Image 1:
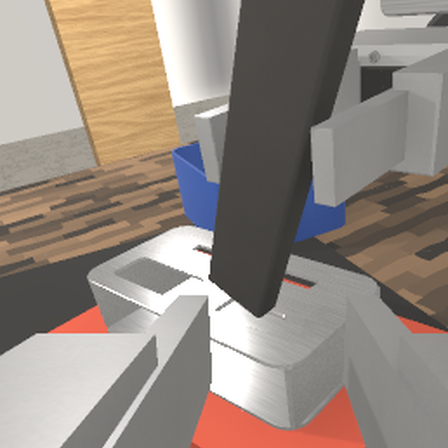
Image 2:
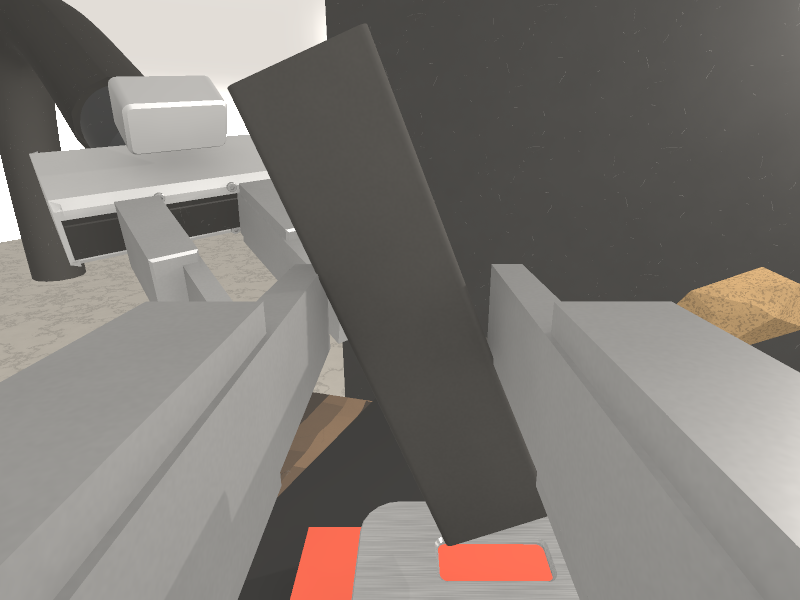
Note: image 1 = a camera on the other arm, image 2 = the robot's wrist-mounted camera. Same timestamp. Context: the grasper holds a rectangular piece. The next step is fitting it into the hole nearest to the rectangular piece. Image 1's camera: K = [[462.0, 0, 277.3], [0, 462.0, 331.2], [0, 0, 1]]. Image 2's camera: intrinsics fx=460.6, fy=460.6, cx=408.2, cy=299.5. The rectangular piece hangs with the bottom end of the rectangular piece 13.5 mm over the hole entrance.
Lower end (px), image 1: [241, 291]
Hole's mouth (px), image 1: [249, 313]
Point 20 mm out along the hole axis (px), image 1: [243, 276]
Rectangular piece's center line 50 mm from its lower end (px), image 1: [260, 198]
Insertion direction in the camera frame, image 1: [0.09, 0.80, 0.59]
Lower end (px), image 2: [494, 514]
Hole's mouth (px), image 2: [493, 558]
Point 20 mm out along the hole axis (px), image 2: [498, 503]
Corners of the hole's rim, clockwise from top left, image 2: [437, 539], [542, 539], [555, 578], [440, 578]
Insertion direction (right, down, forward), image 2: [0.00, 0.95, 0.33]
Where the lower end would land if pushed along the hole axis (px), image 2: [491, 550]
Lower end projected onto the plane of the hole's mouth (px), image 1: [245, 316]
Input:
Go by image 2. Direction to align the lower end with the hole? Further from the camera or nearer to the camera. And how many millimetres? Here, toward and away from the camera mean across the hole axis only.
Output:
Nearer, 2.7 mm
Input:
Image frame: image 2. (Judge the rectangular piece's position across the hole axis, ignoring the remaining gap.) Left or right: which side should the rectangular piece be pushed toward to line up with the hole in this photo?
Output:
right
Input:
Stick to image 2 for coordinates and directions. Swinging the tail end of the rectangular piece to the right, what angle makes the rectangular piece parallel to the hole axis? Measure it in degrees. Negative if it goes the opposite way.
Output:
21
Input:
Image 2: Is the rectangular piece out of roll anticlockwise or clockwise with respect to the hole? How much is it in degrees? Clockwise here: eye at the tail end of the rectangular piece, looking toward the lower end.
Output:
0°
